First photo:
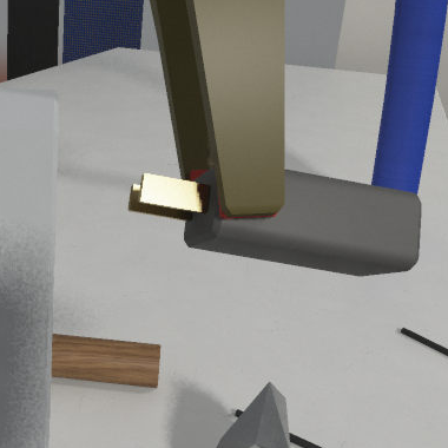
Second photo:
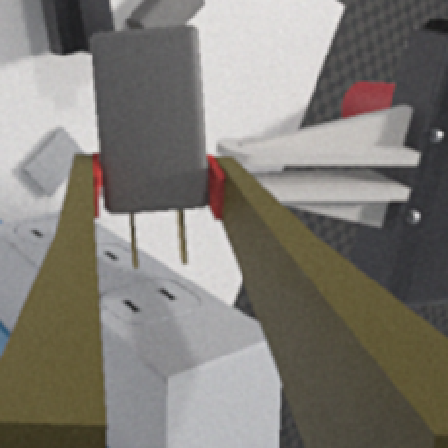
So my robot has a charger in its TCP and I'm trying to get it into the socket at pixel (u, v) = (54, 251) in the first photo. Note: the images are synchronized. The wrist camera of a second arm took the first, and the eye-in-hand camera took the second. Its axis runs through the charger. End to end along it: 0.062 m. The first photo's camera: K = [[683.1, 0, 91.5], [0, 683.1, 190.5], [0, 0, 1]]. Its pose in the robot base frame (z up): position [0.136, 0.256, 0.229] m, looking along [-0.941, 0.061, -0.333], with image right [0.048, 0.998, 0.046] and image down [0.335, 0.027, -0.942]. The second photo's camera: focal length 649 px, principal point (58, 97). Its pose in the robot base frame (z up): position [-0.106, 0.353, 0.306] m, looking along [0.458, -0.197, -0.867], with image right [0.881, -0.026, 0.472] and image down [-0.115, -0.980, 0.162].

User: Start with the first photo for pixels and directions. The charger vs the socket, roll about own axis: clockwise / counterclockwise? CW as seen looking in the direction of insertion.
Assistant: Clockwise
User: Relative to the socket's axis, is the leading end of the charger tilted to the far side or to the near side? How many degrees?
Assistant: Near side, 2 deg
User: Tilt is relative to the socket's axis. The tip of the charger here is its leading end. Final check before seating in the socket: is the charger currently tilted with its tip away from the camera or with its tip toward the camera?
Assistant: It is tilted with its tip 2° toward the camera.
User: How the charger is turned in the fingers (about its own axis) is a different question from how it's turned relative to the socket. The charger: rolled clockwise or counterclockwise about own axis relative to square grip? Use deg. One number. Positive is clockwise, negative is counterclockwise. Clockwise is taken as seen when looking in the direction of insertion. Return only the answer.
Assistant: 1
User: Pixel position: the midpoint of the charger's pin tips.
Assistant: (134, 192)
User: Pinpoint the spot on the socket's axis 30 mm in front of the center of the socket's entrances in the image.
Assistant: (187, 254)
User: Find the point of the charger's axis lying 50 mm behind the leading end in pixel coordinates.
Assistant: (343, 229)
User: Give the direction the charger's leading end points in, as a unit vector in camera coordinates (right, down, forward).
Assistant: [-0.98, -0.17, -0.10]
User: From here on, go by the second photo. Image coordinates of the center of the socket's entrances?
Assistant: (149, 299)
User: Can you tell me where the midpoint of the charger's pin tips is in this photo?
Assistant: (159, 263)
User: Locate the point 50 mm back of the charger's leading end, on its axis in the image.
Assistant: (145, 74)
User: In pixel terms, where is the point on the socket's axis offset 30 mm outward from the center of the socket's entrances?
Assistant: (149, 201)
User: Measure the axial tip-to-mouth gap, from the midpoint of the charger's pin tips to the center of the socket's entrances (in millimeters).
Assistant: 18 mm
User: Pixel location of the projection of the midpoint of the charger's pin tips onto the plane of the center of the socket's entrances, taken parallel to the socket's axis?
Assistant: (159, 325)
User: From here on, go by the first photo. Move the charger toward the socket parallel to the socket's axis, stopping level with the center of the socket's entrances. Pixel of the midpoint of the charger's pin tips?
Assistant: (55, 190)
